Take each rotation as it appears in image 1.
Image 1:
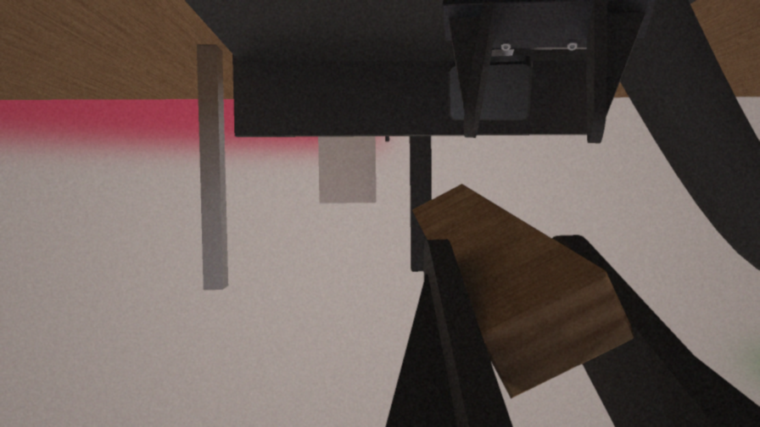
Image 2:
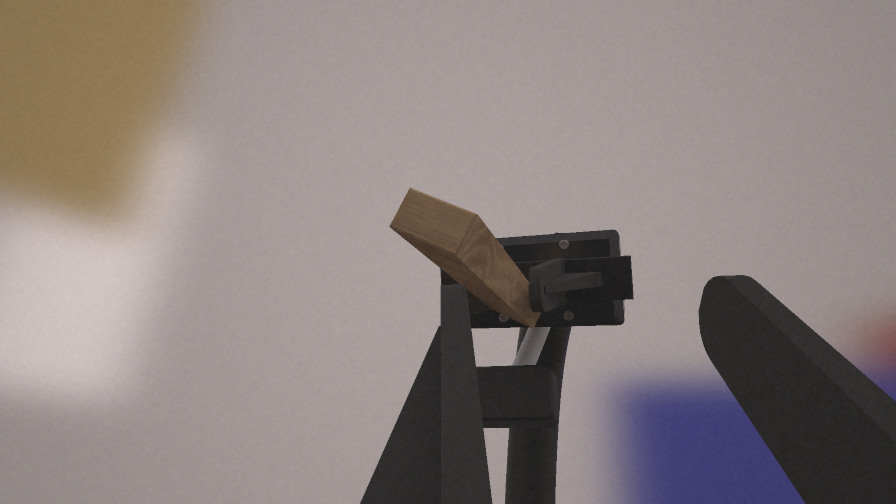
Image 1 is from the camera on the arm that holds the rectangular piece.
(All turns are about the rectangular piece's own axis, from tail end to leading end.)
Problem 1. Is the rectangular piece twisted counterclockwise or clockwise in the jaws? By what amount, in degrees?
26° counterclockwise
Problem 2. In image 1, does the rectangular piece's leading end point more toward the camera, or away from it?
away
